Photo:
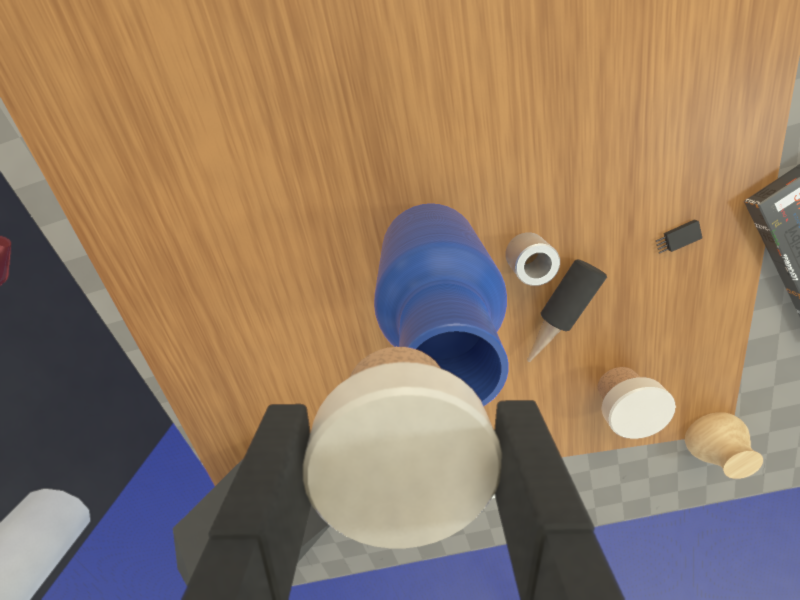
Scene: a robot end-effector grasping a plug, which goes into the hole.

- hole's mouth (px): (453, 372)
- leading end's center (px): (396, 391)
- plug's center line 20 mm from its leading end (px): (401, 441)
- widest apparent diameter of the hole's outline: 95 px
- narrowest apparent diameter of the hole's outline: 78 px
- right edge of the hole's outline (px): (501, 368)
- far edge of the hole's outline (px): (456, 410)
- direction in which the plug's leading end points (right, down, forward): [-0.07, -0.33, 0.94]
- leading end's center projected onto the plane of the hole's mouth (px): (397, 363)
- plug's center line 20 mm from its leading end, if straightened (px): (395, 448)
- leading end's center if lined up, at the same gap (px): (459, 401)
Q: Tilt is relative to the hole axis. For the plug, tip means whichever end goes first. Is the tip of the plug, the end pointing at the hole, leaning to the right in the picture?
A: No
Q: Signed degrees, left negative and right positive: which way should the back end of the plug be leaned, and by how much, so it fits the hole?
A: -4°
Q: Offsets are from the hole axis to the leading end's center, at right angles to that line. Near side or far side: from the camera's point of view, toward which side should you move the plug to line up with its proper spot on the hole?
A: Far side
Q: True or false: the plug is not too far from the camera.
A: True
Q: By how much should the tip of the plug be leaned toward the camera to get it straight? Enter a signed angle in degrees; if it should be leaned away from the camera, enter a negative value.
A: 5°
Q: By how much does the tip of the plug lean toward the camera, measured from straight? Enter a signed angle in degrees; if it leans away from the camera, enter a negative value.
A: -5°
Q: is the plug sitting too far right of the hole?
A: no
